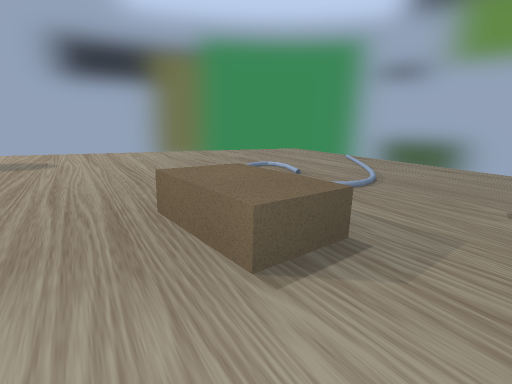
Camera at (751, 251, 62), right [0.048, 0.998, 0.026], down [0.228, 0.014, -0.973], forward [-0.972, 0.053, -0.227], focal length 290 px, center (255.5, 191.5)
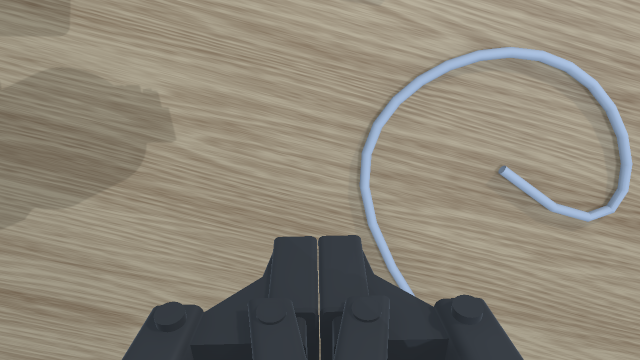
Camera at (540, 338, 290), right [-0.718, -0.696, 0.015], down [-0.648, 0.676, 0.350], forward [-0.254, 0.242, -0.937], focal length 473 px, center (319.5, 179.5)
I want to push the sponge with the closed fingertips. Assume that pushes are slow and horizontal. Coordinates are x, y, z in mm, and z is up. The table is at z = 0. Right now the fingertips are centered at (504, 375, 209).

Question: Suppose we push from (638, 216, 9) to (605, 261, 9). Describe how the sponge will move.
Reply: It slides, and turns counterclockwise by about 20° (seen from above).
